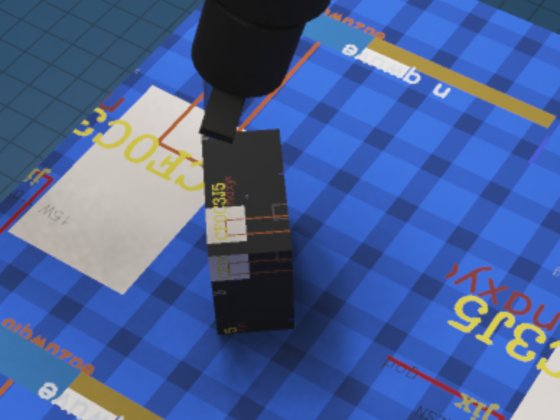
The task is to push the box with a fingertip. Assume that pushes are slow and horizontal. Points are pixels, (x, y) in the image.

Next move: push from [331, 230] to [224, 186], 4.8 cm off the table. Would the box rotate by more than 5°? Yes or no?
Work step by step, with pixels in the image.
In the image, it goes mostly left.
The center of mass is at [248, 232].
The push's line passes above the center of mass.
Pushing left, above the center of mass, turns it counterclockwise.
Answer: Yes
